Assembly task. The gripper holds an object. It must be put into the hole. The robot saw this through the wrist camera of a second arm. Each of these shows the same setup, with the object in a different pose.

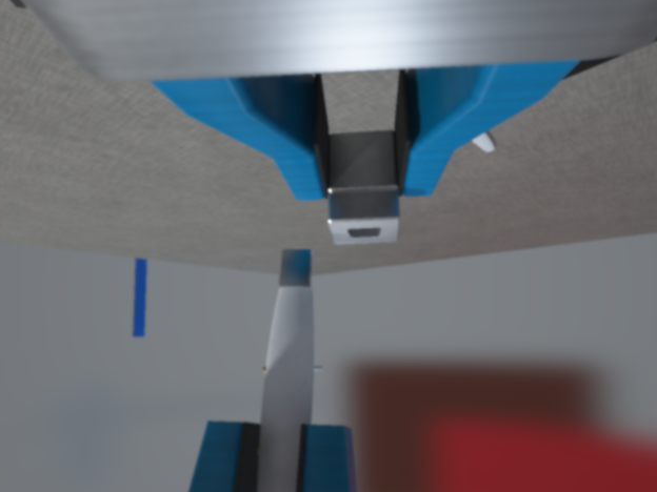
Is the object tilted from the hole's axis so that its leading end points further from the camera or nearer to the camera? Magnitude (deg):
0.3° nearer

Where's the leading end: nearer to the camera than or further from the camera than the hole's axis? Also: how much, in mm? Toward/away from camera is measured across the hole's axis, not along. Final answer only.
2.4 mm further

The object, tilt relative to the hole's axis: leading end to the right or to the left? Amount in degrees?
2.6° right

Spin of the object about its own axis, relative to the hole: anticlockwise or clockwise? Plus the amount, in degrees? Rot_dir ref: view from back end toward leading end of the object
0.0°
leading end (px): (298,252)
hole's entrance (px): (364,232)
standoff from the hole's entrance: 4.1 mm

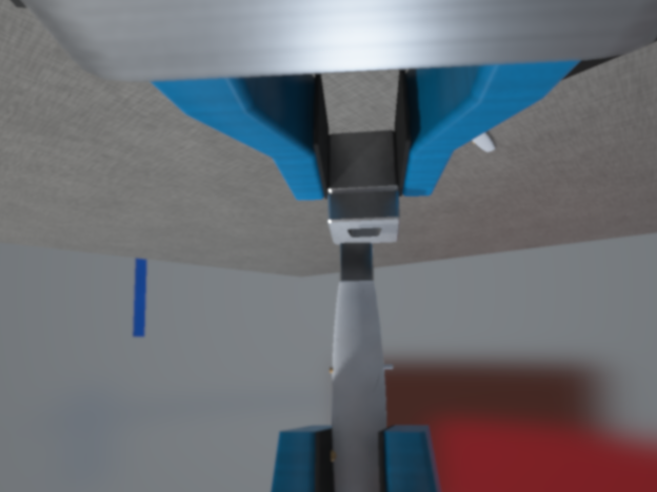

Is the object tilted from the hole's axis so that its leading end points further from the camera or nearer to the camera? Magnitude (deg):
0.0°

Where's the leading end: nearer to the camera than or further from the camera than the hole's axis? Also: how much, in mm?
3.0 mm nearer

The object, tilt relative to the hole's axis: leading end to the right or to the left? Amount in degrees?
0.0°

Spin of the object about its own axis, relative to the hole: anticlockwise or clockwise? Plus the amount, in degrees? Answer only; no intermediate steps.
4.3° clockwise
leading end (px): (355,246)
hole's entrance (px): (364,232)
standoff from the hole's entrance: 4.6 mm

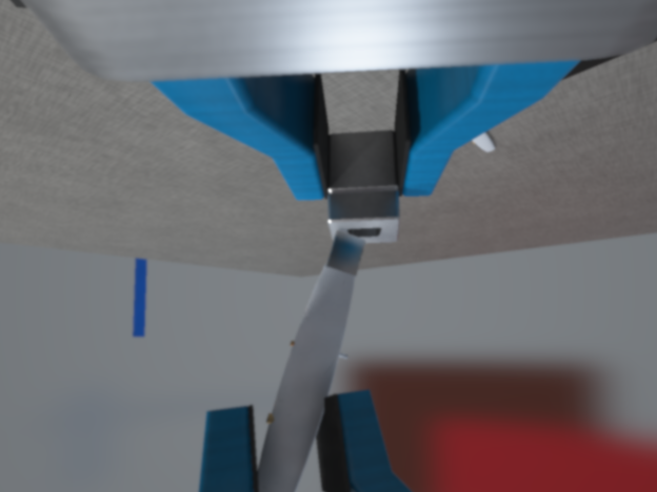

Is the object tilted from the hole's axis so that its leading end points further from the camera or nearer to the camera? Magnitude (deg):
3.2° nearer

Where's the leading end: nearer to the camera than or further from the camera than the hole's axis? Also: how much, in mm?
0.0 mm

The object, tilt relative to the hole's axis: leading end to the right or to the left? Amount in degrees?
16.5° right

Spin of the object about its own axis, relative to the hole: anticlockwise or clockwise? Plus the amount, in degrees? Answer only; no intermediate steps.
18.9° clockwise
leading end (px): (349,237)
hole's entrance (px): (364,232)
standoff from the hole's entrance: 1.1 mm

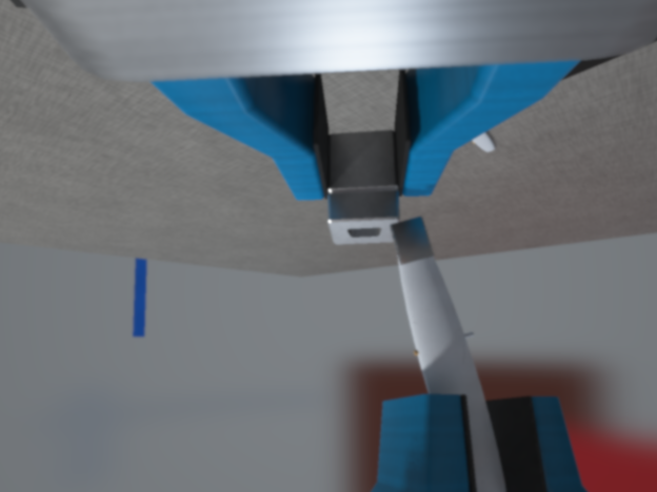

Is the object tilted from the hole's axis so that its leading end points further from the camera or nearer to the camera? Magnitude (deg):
11.1° nearer

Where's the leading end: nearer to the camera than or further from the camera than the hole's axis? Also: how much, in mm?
6.3 mm nearer

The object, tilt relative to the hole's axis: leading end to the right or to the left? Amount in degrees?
13.6° left

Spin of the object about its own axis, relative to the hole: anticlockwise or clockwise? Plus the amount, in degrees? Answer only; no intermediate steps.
2.4° clockwise
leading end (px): (404,222)
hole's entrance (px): (364,232)
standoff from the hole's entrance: 1.2 mm

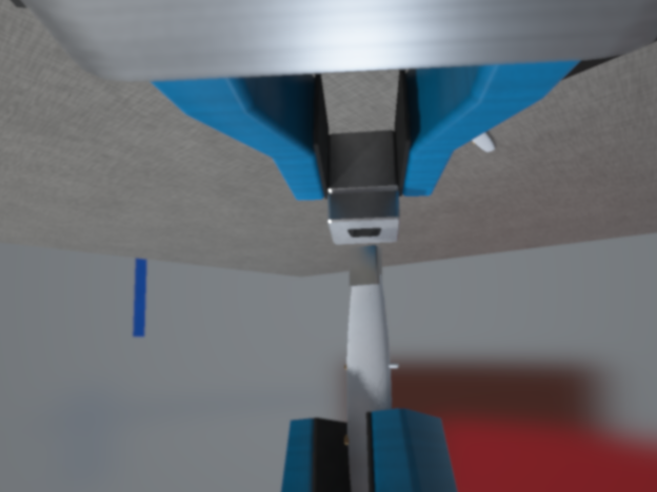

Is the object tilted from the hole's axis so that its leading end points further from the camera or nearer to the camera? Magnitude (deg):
9.5° nearer

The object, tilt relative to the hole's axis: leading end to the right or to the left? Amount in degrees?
0.7° right

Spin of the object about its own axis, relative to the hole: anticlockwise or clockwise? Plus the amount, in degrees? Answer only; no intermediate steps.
24.1° anticlockwise
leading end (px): (366,248)
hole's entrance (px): (364,232)
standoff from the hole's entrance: 3.9 mm

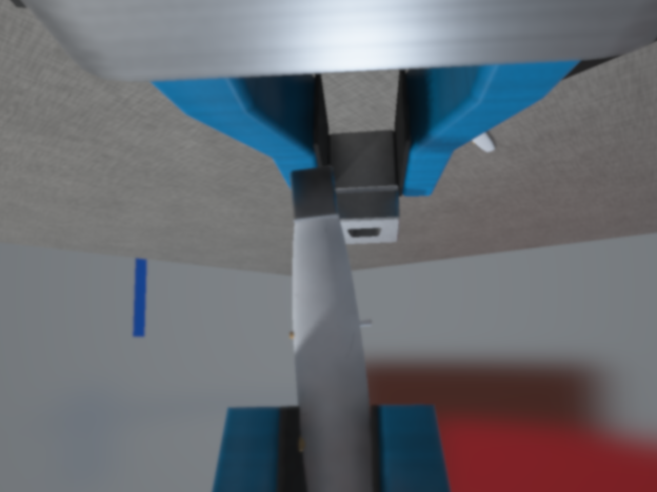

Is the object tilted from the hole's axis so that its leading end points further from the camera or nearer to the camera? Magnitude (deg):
3.3° nearer

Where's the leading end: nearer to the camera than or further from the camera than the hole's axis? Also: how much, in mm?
24.6 mm nearer

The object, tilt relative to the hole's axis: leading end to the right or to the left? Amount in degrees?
5.2° left

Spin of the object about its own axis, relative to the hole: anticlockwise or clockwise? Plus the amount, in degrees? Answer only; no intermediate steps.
0.0°
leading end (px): (312,174)
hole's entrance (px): (364,232)
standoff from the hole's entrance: 0.5 mm

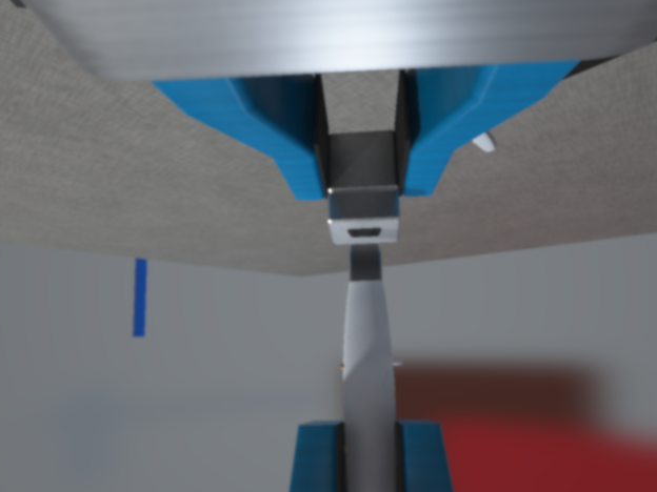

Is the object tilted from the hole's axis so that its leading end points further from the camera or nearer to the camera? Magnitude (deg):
0.0°

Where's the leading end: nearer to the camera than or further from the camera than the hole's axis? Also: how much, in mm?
0.0 mm

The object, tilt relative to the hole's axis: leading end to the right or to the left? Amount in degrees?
0.0°

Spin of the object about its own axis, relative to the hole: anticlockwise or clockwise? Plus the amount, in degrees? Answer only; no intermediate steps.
0.0°
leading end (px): (365,247)
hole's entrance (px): (364,232)
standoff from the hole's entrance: 3.6 mm
